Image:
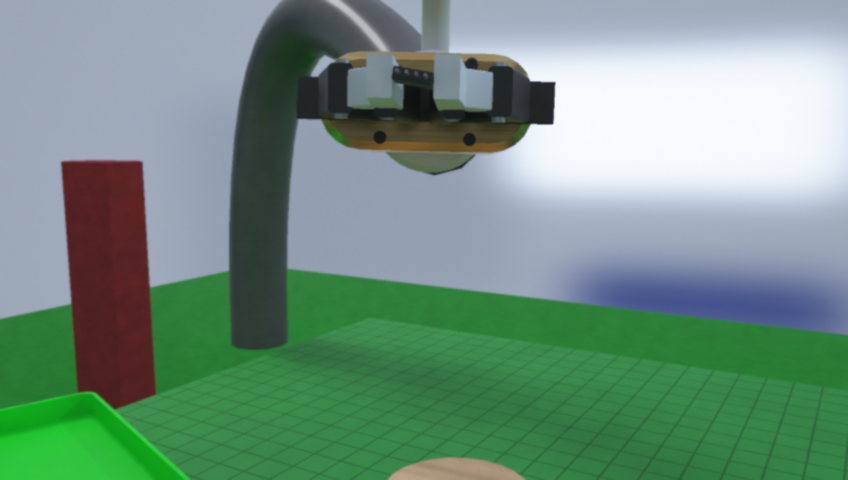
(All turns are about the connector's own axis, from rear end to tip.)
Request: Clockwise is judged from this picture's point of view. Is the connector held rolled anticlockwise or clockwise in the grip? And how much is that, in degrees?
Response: clockwise, 9°
